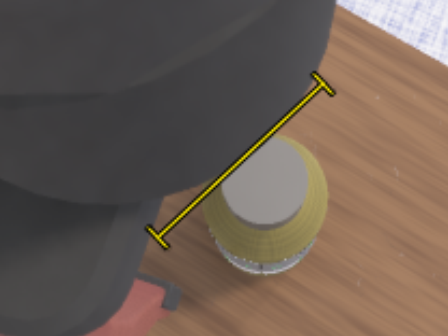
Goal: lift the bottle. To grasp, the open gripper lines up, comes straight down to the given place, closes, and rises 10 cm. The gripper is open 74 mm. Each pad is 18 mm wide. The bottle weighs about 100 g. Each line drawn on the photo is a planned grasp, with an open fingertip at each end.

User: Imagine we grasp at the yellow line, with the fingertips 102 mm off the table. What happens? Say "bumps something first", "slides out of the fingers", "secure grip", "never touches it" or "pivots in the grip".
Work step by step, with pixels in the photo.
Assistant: Open fingertips: (157, 237) and (323, 83)
Way in: clear.
The fingers overlap it by 5 mm from their tips.
Width at the pads: 27 mm
Once gripped, the pads press on it about 5° from head-on.
Weight: about 100 g
Center of mass: (264, 206), 8 mm horizontally from the middle of where it's gripped
The pads can hold that.
Answer: secure grip
